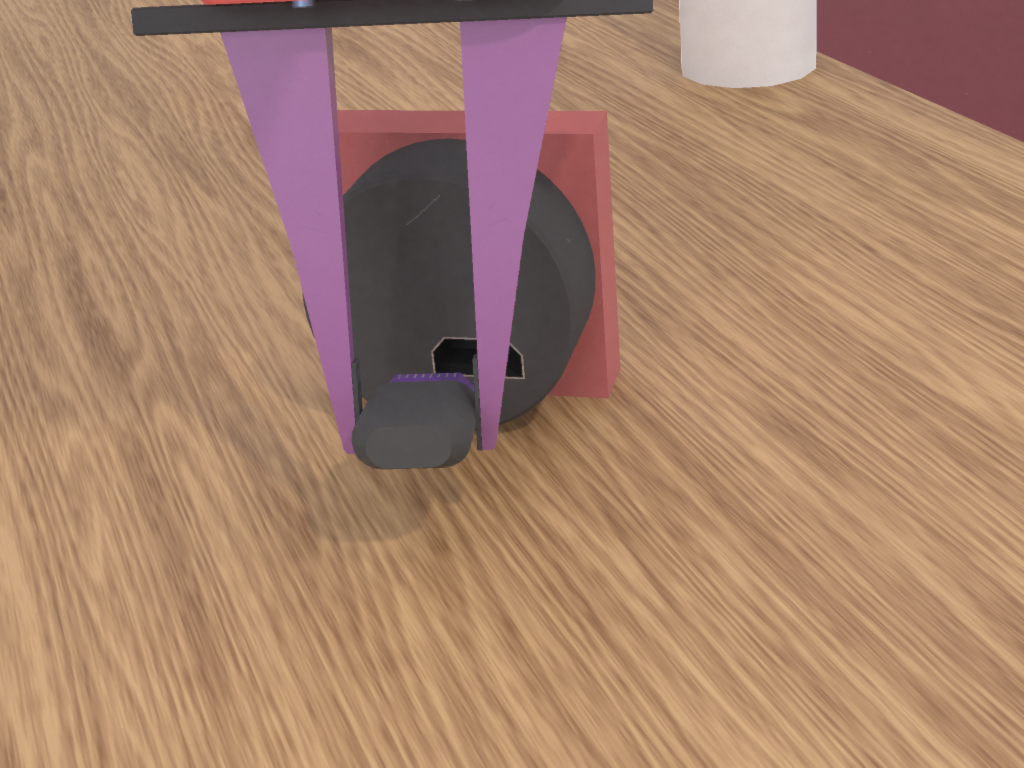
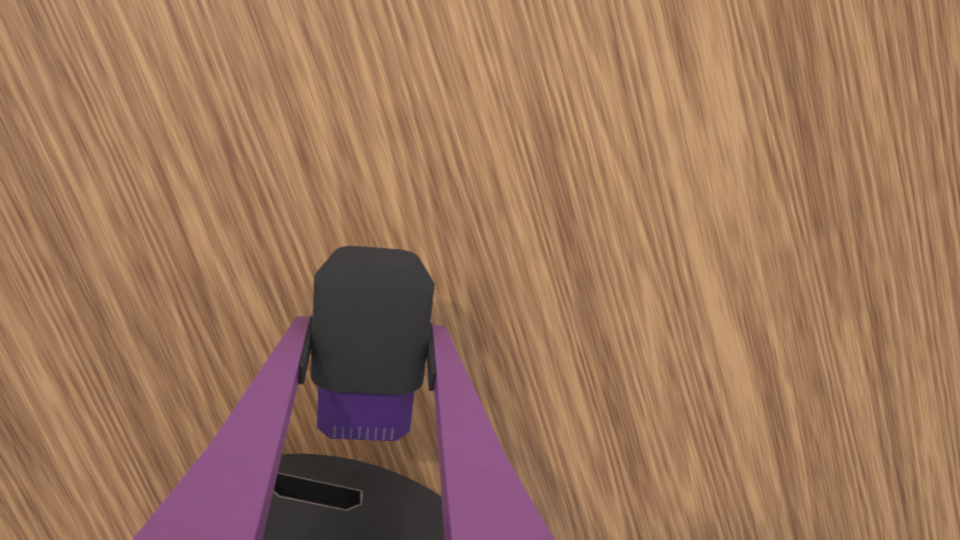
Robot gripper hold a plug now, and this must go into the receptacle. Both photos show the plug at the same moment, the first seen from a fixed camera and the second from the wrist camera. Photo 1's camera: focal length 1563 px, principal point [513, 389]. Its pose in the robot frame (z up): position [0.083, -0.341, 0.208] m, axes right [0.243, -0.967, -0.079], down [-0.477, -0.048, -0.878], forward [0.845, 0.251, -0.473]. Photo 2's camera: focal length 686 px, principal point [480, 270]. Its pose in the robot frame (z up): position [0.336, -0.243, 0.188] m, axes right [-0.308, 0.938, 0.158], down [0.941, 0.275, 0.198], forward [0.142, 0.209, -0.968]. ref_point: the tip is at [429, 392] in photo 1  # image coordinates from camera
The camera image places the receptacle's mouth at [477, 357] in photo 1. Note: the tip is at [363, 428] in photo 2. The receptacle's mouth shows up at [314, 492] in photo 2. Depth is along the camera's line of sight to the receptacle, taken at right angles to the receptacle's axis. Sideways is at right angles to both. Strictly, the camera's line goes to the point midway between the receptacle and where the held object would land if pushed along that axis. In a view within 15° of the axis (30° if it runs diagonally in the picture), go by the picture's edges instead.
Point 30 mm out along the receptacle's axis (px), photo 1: [444, 414]
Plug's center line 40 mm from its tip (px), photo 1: [411, 438]
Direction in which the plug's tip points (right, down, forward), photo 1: [0.04, -0.25, 0.97]
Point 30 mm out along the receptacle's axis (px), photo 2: [348, 382]
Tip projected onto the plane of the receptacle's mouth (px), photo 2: [342, 497]
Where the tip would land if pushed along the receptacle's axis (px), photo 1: [450, 356]
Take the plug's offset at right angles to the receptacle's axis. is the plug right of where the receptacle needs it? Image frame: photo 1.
no
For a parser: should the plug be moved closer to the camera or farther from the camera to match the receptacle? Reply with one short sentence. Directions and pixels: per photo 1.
It should be moved closer to the camera.
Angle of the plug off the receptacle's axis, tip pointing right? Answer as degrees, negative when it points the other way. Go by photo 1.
-3
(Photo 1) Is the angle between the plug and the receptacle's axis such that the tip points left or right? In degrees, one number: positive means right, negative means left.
-3
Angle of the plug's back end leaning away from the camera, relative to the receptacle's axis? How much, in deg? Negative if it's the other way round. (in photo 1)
-18
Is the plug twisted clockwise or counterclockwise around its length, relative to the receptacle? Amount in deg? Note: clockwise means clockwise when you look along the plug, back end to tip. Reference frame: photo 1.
0°
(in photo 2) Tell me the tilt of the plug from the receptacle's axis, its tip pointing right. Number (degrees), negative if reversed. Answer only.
11
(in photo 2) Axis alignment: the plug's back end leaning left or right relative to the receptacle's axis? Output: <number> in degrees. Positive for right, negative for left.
-11
